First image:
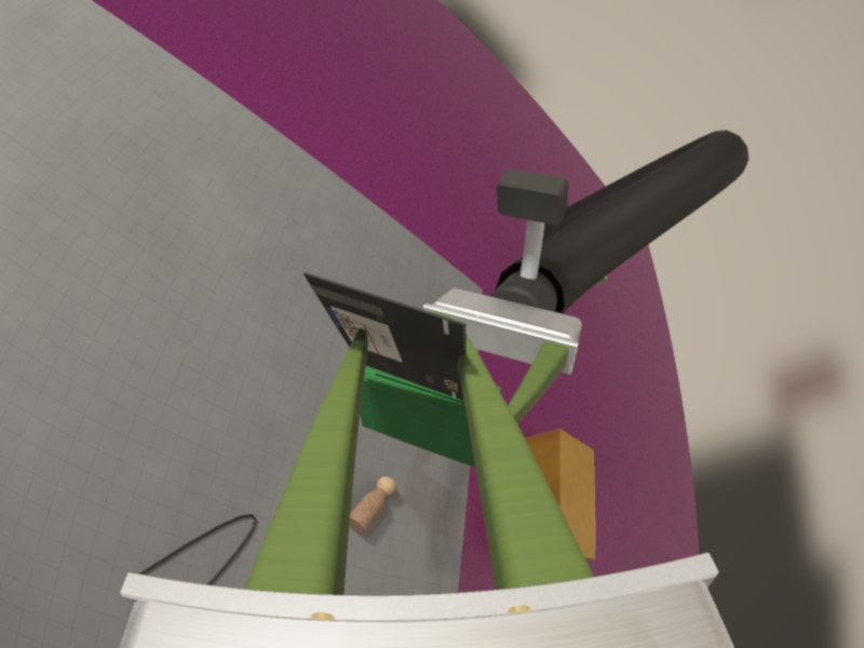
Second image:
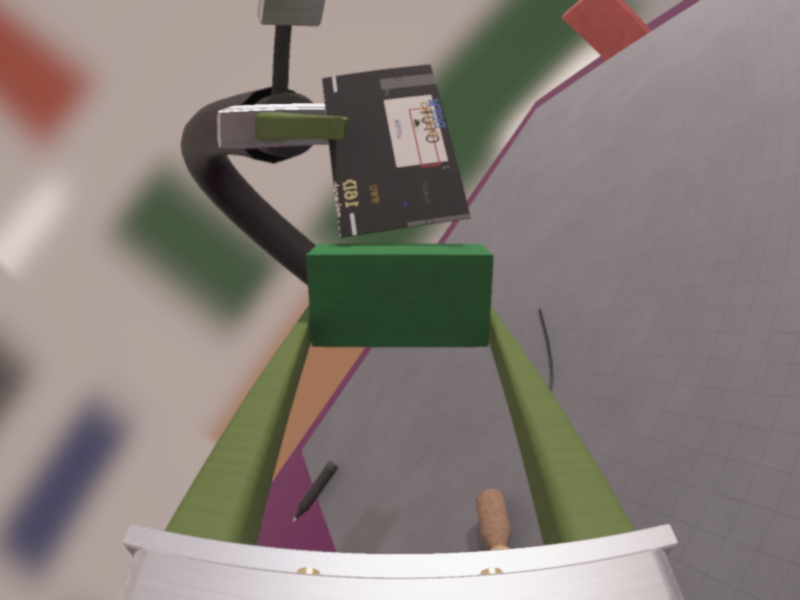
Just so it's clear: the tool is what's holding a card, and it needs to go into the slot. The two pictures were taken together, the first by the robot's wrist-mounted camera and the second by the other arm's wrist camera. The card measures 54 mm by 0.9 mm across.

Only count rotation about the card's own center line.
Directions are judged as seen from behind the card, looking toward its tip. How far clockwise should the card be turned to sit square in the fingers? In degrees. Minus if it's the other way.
-23.7
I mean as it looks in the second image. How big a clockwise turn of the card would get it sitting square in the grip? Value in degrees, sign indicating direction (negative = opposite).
23.7
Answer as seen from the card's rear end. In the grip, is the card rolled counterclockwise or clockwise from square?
clockwise
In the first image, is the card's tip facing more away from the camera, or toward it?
away
